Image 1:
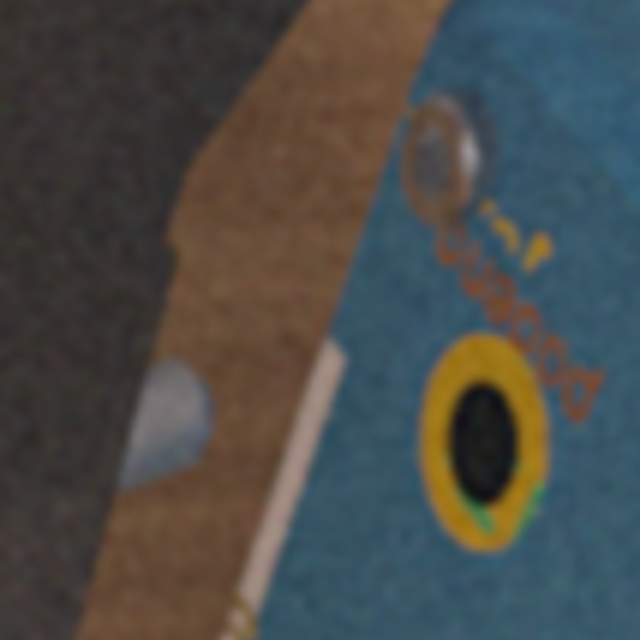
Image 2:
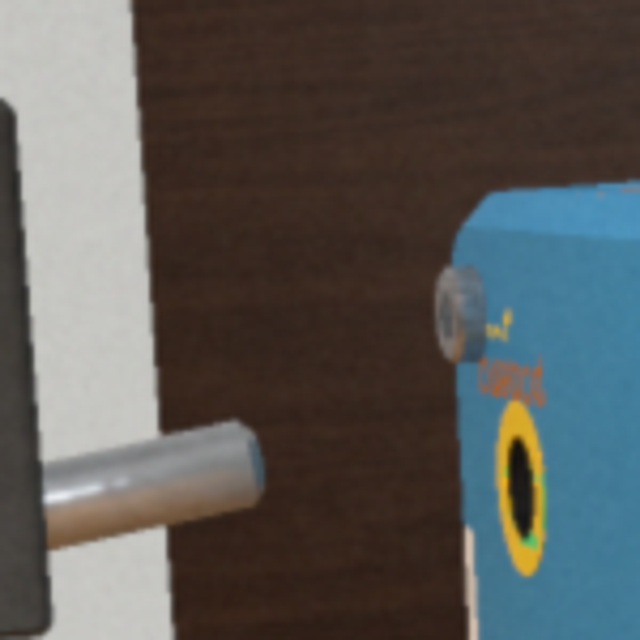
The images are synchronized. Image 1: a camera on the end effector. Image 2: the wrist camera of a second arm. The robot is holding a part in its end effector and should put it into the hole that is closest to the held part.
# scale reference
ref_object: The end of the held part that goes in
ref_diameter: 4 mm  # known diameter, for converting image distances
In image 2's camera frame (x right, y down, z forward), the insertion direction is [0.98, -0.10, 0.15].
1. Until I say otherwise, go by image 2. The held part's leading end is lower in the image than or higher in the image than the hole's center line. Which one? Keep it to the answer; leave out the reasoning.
higher
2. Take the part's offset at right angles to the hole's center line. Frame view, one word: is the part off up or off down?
up
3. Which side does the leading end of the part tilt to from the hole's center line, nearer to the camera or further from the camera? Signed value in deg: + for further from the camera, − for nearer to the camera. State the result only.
-1
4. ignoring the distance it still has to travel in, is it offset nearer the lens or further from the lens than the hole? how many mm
further from the lens, 4 mm
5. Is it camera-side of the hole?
No.
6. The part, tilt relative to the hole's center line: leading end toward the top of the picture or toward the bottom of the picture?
up
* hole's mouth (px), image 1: (483, 443)
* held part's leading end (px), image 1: (194, 406)
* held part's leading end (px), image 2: (256, 460)
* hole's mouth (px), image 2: (521, 488)
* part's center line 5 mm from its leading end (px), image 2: (151, 483)
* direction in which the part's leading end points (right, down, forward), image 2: [0.97, -0.22, 0.12]
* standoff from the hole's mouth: 11 mm
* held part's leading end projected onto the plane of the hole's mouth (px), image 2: (495, 440)
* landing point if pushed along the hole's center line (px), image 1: (445, 335)
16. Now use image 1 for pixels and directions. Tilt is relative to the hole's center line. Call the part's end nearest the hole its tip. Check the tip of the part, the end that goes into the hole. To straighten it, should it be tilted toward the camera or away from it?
Away from it
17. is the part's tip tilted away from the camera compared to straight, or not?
no
